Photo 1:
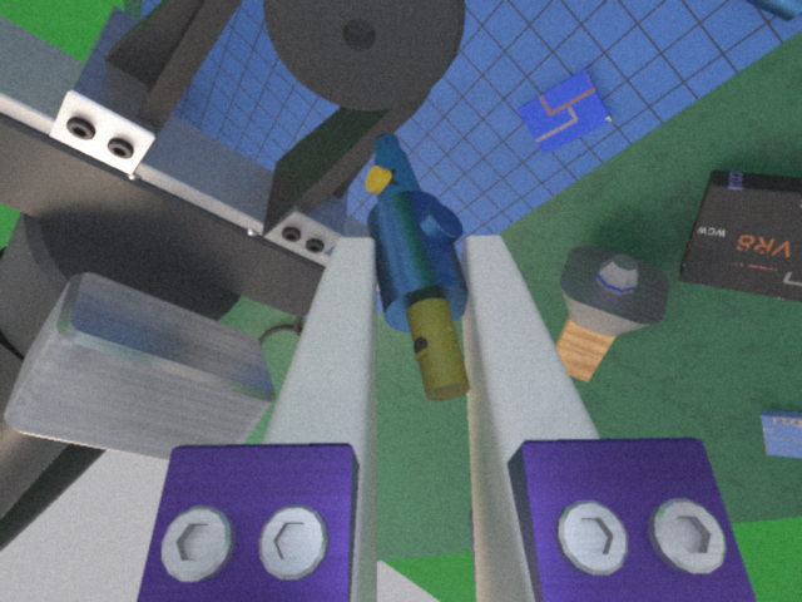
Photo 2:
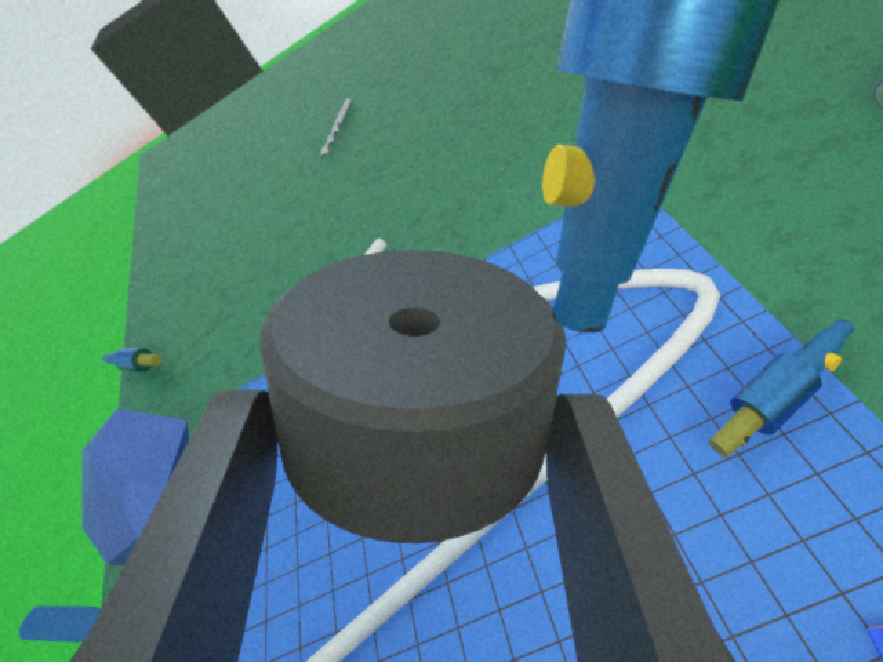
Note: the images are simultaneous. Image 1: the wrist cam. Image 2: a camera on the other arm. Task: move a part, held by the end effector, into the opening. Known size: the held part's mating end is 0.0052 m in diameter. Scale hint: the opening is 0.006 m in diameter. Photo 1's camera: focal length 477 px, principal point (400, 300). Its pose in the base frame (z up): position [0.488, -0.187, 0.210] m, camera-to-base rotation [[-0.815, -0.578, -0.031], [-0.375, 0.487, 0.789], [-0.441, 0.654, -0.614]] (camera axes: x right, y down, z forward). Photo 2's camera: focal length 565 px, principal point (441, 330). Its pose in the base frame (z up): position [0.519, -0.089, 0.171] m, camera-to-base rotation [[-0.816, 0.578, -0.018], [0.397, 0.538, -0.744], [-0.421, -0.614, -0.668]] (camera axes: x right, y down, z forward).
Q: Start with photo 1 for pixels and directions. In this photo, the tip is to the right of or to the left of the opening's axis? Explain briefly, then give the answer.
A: Tip at (386, 142), opening at (359, 36)
Gap along the axis ≈ 7.0 mm
Pushed straight in, it lands at (386, 120)
Its miss has a component of 29.1 px to the right
Scale that way ≈ 5.1 px/mm
Offset = 29.1 / 5.1 = 5.7 mm
So: Right
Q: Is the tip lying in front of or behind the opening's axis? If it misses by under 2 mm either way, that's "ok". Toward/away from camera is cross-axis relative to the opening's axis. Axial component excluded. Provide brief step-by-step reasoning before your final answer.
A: Photo 1: tip at (386, 142), opening at (359, 36)
Photo 2: tip at (578, 320), opening at (414, 321)
Let g be the gap along the axis, d the offset away from photo 1's camera, and s the offset to the right in photo 1
s ≈ 5.7 mm
In photo 1 it looks 18.5 mm out along the axis: 0.5 g + 0.87 d - 0.05 s = 18.5
In photo 2 it looks 0.1 mm out along the axis: 0.83 g - 0.44 d + 0.35 s = 0.1
Solving: g = 7.0 mm, d = 17.6 mm
So: Behind
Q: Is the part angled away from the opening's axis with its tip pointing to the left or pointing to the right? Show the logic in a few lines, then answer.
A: Tip at (386, 142)
50 mm back along its center line: (440, 362)
If it were straight, that would be at (385, 368)
The difference has a component of 55.2 px to the right
At about 6.6 px/mm, that's 55.2 / 6.6 = 8.4 mm
Its rear end leans asin(8.4 / 50) = 10° that way, so its tip points to the left
So: Left
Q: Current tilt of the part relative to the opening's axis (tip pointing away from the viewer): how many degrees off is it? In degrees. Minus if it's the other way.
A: 1
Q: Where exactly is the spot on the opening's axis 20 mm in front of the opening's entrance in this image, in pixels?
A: (355, 107)
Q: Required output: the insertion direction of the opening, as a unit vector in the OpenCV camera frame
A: [-0.01, -0.85, 0.52]
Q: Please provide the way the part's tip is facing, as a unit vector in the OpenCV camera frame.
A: [-0.18, -0.83, 0.52]
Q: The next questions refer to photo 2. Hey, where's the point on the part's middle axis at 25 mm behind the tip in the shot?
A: (662, 26)
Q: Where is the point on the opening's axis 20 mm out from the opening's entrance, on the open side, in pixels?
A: (415, 148)
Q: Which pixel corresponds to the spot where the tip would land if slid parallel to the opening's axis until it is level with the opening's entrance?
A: (566, 377)
